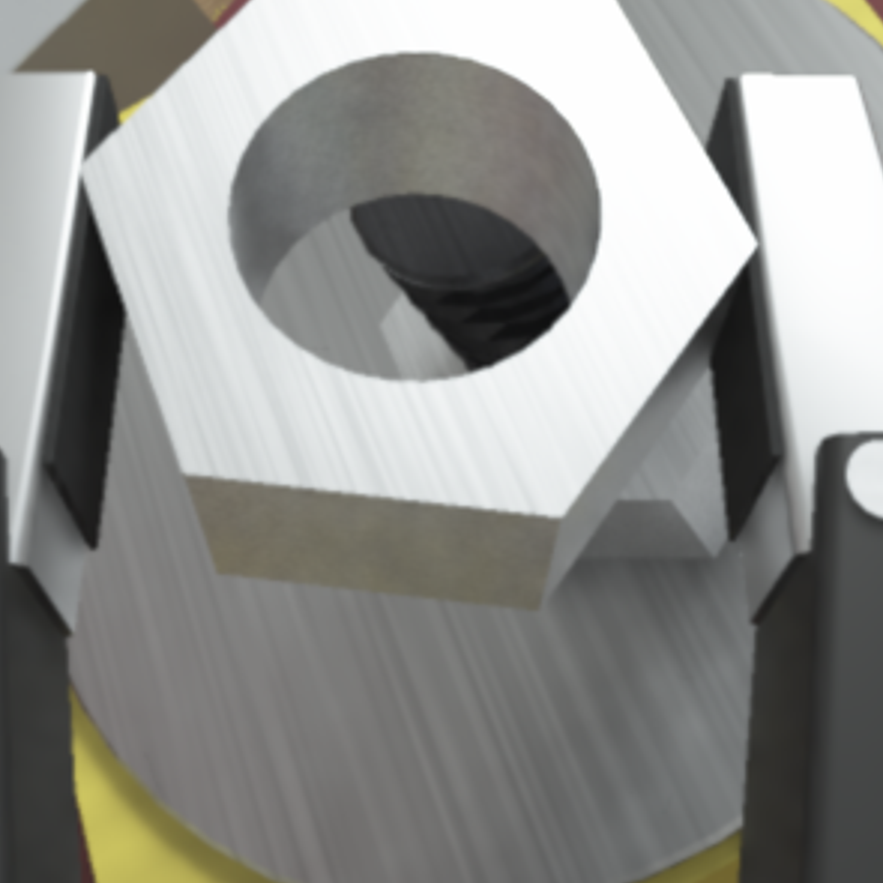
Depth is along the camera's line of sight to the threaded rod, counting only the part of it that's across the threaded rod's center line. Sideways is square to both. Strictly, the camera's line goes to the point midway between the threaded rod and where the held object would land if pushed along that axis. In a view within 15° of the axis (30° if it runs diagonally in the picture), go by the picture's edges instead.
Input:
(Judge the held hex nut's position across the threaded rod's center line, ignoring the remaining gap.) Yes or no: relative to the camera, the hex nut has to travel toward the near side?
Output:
No
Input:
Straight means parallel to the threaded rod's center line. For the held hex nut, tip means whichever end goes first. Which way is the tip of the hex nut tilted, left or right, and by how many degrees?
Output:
Left, 17 degrees
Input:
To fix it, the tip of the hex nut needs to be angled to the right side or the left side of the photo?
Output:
It needs to be angled to the right side.
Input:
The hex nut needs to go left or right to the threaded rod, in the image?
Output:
Right
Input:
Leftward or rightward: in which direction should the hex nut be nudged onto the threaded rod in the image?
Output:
Rightward
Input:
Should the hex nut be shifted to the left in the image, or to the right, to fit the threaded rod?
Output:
It should be shifted to the right.
